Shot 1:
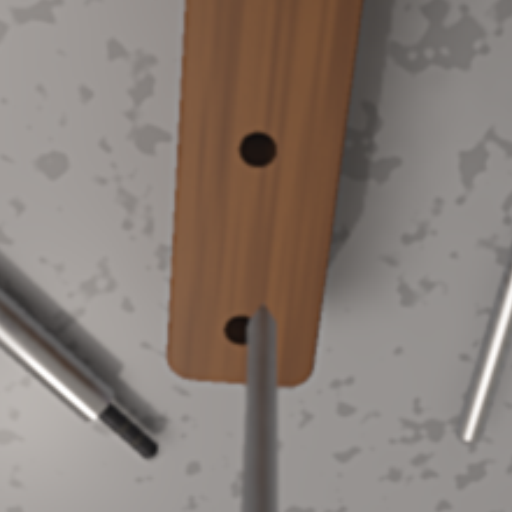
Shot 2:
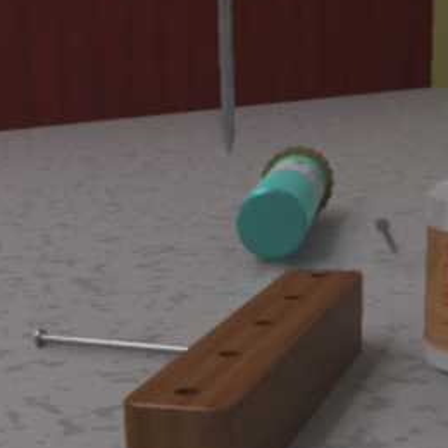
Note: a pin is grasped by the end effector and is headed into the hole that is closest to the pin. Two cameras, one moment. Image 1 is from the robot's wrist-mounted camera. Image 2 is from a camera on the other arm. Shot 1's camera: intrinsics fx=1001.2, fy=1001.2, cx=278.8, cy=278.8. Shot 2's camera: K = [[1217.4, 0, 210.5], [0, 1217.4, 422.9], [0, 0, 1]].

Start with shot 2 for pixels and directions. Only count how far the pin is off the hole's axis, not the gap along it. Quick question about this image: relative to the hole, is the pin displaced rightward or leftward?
It's displaced rightward.

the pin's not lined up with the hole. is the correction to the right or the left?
to the left

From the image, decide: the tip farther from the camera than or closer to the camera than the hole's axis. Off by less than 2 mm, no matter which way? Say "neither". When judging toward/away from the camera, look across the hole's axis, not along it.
neither
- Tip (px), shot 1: (263, 304)
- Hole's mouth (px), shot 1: (258, 149)
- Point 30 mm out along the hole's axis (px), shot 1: (254, 249)
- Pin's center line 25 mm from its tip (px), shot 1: (260, 470)
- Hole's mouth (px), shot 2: (229, 353)
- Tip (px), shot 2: (228, 154)
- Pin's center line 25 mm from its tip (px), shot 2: (225, 26)
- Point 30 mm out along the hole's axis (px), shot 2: (225, 214)
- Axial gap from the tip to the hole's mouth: 42.2 mm
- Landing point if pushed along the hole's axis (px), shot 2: (234, 354)
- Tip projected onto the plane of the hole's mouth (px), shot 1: (265, 149)

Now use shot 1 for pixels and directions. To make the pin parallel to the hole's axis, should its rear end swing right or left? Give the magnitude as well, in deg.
0 deg
